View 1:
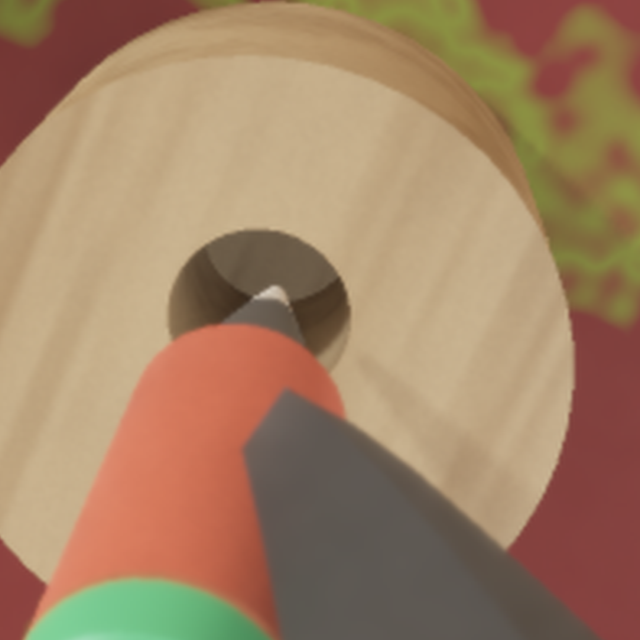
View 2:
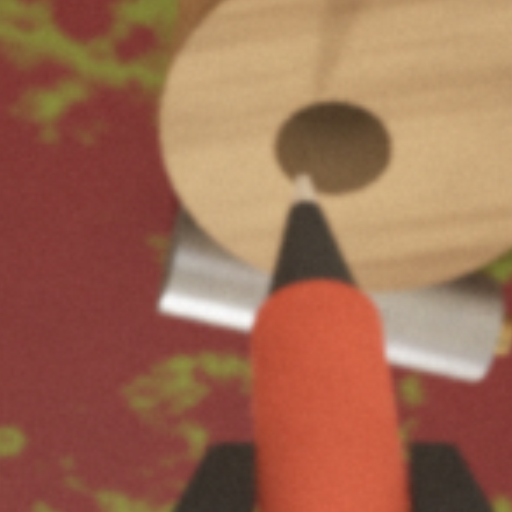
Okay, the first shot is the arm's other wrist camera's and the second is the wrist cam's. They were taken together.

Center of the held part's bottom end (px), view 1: x=275, y=294

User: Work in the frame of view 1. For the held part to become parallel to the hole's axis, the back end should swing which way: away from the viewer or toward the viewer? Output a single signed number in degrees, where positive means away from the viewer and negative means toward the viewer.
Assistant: -4

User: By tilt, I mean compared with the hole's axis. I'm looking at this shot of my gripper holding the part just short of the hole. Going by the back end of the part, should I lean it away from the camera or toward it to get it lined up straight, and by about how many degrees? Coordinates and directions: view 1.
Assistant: Toward the camera, 4°
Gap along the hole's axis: 6.9 mm
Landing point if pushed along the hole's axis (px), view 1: x=279, y=276
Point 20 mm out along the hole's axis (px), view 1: x=244, y=377
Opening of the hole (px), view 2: x=333, y=149
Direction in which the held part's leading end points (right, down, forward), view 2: [-0.08, -0.63, 0.77]

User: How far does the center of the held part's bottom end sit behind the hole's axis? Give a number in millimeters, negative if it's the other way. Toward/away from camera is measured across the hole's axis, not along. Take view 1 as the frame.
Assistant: -4.8

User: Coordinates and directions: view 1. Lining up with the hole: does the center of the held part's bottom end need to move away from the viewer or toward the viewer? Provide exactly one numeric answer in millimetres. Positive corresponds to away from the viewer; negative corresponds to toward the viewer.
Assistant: 4.8
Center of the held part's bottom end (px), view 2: x=302, y=179
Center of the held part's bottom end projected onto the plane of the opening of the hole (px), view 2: x=302, y=152
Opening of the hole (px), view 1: x=258, y=317

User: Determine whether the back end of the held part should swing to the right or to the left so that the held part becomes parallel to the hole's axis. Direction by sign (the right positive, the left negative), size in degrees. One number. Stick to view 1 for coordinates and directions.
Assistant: 1
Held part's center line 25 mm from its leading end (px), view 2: x=312, y=288
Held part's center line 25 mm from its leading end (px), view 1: x=248, y=388
